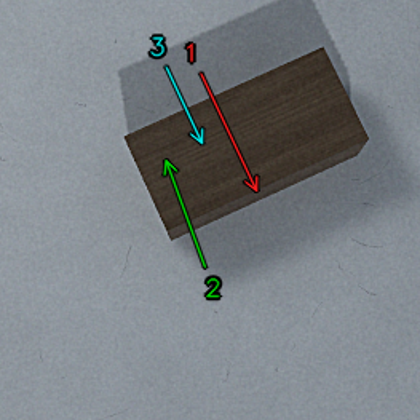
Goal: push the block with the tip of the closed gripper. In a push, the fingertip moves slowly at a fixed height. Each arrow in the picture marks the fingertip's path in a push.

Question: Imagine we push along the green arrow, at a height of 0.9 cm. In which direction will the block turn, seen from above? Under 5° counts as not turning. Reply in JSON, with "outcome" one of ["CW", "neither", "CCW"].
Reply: {"outcome": "CW"}

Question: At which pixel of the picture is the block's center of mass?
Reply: (245, 146)

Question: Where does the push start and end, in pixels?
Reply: From (205, 267) to (166, 160)
